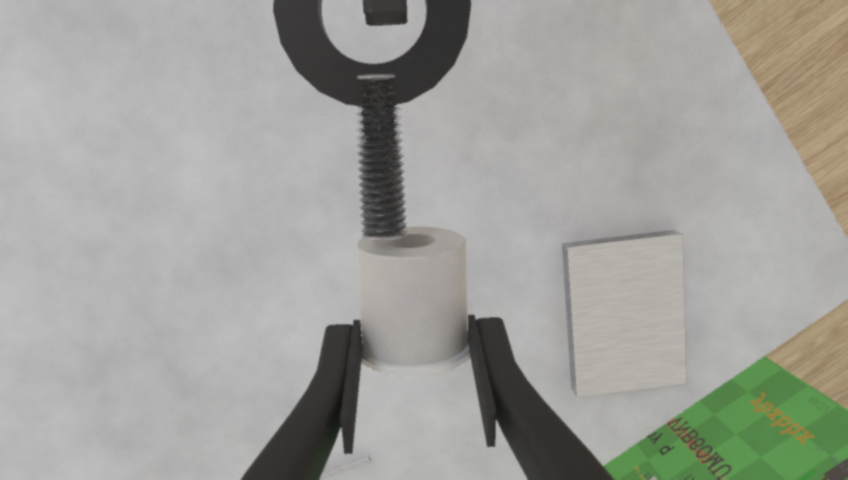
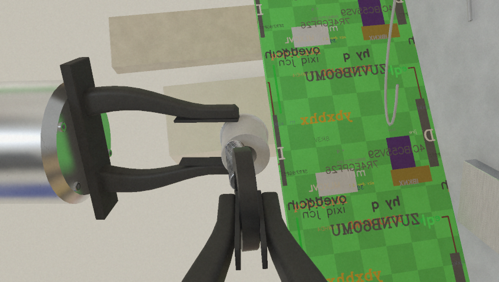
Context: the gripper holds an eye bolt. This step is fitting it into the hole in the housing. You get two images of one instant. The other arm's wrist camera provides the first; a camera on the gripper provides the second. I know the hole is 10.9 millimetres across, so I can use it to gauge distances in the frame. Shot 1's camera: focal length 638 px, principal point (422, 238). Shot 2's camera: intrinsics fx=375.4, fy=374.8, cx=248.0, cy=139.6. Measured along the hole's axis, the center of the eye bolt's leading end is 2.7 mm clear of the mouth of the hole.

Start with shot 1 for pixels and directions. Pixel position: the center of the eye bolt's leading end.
(384, 236)
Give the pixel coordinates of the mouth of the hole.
(410, 240)
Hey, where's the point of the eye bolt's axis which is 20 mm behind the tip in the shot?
(379, 141)
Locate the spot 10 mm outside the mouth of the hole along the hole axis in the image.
(408, 196)
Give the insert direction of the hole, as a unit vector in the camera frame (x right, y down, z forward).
[0.04, 0.96, 0.28]
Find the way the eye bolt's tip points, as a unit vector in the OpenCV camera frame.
[0.04, 0.98, 0.21]
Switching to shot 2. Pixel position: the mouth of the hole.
(245, 155)
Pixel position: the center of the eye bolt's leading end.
(234, 148)
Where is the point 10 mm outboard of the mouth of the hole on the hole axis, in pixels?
(246, 164)
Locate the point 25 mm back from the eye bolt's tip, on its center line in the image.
(239, 172)
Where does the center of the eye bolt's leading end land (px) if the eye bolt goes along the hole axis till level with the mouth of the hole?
(234, 146)
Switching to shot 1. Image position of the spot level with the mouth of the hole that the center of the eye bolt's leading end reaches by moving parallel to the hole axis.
(385, 248)
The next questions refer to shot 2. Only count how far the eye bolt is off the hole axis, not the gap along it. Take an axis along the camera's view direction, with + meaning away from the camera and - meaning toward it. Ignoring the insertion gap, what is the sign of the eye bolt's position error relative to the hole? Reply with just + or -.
-
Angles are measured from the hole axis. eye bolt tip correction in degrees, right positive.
4
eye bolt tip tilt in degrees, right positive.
-4
